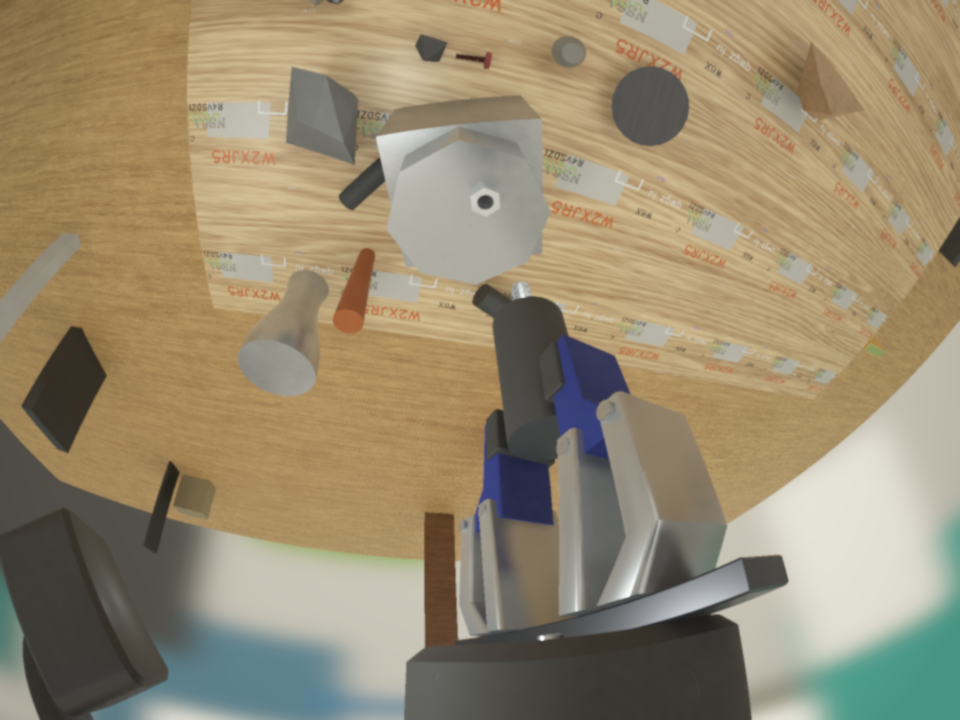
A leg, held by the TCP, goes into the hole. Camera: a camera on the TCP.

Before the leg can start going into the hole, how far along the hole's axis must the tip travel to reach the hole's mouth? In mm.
69.9 mm
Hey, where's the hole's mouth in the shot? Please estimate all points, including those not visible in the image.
x=485, y=202
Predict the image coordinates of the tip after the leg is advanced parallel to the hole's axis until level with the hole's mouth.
x=504, y=215
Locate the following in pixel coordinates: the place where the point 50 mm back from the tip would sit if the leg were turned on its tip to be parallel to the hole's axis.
x=538, y=376
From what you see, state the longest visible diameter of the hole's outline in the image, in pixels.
17 px
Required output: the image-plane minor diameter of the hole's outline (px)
15 px
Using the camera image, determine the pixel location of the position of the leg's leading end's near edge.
x=519, y=281
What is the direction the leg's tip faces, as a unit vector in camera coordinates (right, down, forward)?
[-0.05, -0.73, 0.68]
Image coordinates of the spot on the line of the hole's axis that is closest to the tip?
x=496, y=272
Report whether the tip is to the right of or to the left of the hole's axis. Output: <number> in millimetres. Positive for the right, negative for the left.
8.8
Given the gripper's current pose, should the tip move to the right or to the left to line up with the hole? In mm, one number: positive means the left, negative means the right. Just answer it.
8.8
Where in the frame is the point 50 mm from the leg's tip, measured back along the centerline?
x=538, y=376
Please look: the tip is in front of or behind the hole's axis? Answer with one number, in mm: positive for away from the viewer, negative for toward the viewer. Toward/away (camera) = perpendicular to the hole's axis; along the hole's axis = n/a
10.5
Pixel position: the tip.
x=520, y=288
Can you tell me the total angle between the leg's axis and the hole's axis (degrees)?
0°
